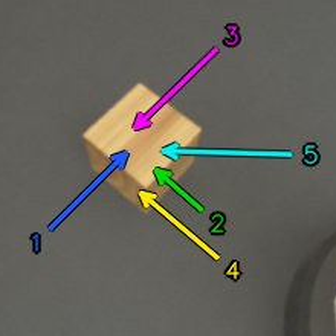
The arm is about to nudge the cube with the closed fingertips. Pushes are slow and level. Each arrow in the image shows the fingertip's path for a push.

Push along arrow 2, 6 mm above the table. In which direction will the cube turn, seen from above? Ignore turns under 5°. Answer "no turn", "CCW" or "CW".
no turn
